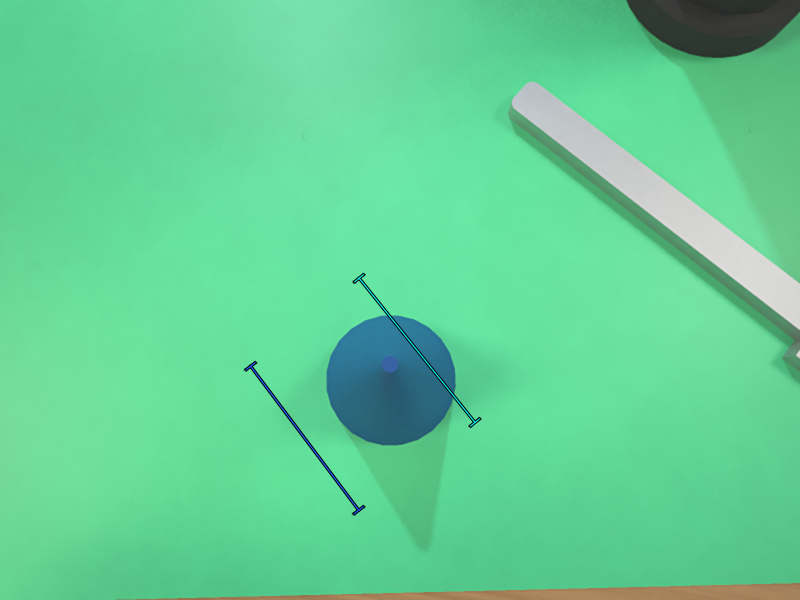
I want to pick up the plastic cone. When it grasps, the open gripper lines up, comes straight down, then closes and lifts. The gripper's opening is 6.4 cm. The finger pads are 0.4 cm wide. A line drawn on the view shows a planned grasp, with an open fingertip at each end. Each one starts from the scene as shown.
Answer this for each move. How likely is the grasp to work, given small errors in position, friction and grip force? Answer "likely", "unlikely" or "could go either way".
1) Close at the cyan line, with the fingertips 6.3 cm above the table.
unlikely
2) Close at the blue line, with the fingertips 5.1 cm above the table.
unlikely
